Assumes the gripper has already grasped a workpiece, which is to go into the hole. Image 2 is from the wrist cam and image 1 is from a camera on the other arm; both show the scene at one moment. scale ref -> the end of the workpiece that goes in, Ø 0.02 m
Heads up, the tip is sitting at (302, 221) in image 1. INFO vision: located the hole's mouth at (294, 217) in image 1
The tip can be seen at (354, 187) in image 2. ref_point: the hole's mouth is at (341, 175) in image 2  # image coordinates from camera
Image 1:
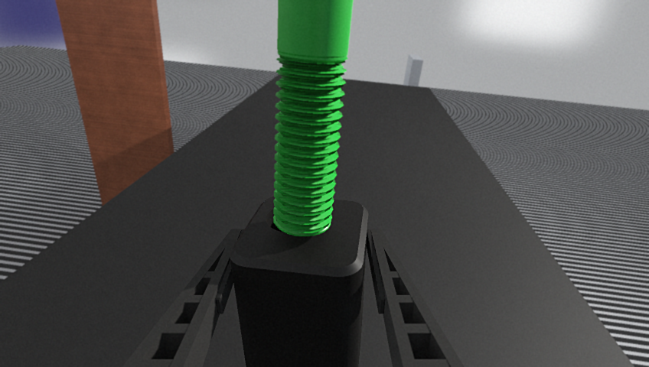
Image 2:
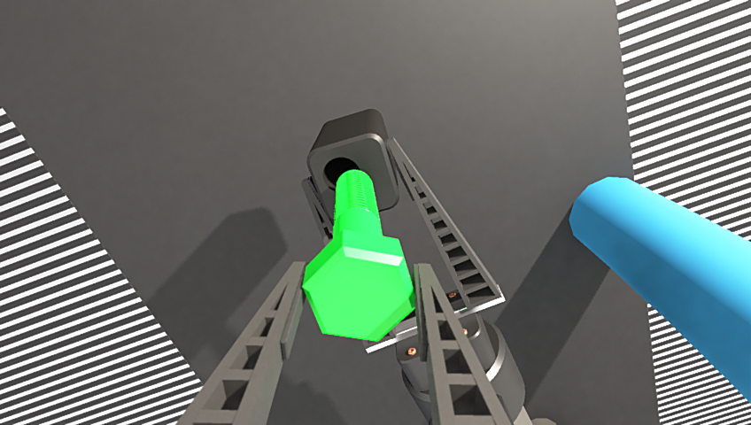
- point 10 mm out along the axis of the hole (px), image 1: (292, 192)
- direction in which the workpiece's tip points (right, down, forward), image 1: [-0.08, 0.90, 0.43]
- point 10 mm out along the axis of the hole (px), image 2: (340, 182)
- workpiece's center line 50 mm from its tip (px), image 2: (356, 225)
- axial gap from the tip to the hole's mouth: 3.0 mm
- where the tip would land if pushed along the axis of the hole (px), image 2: (354, 185)
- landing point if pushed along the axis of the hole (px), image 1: (302, 229)

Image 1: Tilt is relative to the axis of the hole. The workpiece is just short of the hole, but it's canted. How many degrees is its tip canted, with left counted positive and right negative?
+5°

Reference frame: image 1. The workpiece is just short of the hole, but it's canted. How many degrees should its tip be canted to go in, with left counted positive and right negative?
-5°

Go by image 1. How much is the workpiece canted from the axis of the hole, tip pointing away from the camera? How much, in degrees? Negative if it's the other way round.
0

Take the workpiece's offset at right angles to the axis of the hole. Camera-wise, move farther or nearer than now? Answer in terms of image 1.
Farther

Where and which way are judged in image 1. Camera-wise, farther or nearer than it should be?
Nearer
